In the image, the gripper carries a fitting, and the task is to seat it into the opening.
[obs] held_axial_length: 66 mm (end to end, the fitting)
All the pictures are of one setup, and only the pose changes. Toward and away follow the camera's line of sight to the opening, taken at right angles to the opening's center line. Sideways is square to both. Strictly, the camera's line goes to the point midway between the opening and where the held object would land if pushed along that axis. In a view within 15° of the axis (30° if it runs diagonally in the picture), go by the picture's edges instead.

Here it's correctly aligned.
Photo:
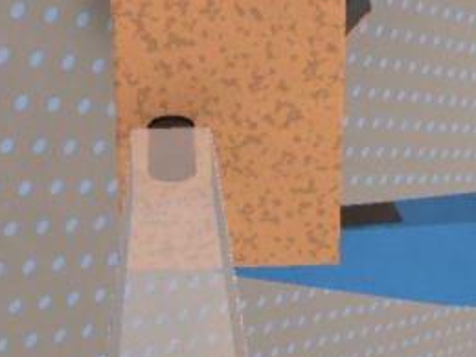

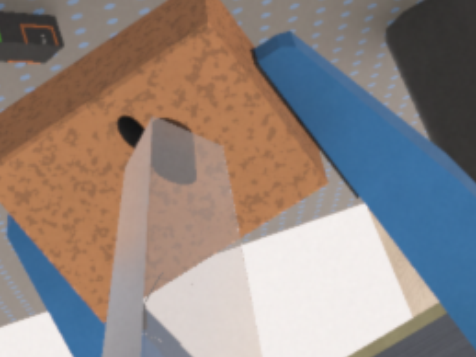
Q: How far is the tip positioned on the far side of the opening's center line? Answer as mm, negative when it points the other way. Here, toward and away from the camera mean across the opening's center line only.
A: -4.0
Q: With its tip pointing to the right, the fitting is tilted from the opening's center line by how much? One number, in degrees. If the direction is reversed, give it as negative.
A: 0
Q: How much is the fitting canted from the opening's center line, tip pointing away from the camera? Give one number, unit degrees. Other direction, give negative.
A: 0
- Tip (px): [173, 129]

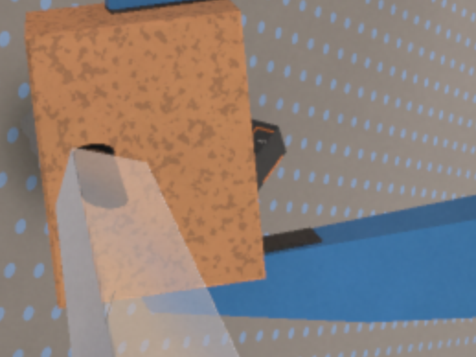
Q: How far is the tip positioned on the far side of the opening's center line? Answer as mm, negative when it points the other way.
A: -1.9
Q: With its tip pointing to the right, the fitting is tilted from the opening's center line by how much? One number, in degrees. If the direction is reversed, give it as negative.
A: -3
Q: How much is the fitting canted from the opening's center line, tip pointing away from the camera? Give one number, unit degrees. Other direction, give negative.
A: -6
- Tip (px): [94, 159]

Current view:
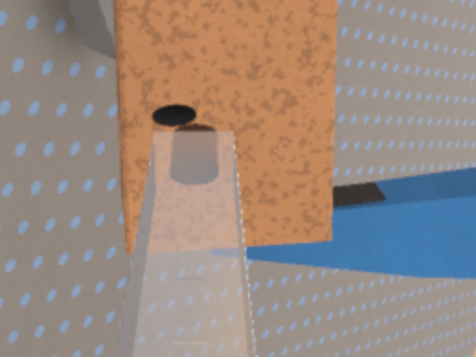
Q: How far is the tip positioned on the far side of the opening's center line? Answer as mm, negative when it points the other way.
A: -1.1
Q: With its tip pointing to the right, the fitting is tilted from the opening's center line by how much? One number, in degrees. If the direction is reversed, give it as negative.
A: +6
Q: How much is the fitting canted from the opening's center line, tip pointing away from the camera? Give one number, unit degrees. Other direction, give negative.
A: +2
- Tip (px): [195, 133]

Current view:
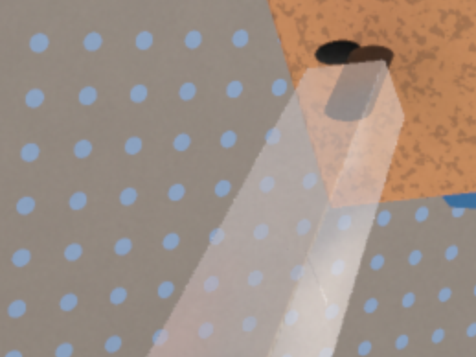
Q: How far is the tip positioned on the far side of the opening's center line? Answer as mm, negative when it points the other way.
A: -2.8
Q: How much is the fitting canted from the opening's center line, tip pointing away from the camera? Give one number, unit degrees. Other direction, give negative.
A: -11
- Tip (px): [371, 55]

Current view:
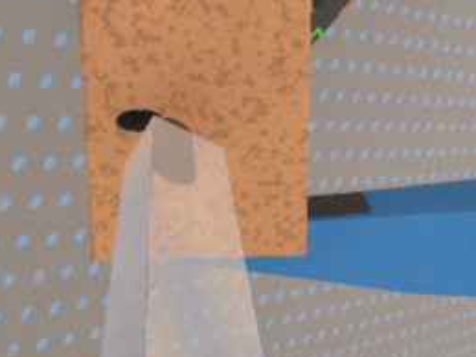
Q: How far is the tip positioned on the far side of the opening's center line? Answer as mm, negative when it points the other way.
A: -0.1
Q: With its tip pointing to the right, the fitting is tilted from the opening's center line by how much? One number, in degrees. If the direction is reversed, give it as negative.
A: 0
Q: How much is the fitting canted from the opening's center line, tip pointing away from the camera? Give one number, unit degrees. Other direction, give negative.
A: +2
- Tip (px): [172, 129]

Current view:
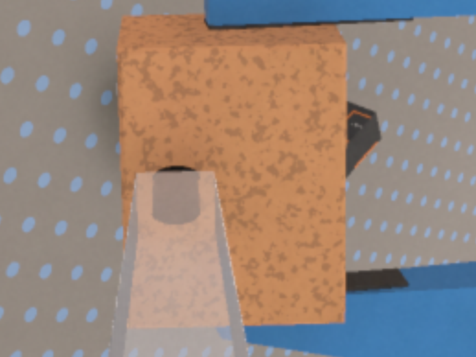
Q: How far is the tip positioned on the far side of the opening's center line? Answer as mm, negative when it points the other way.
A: 0.0
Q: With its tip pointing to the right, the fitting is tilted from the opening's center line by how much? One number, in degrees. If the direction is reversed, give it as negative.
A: 0
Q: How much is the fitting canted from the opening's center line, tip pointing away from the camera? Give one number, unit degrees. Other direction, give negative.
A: 0
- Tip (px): [175, 179]

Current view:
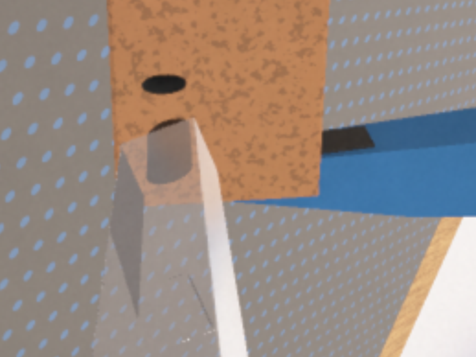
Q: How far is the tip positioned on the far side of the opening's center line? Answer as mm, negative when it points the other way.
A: 0.0
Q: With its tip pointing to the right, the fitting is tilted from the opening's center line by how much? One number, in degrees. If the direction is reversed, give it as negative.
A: +2
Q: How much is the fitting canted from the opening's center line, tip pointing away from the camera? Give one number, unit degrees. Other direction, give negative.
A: +11
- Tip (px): [168, 130]
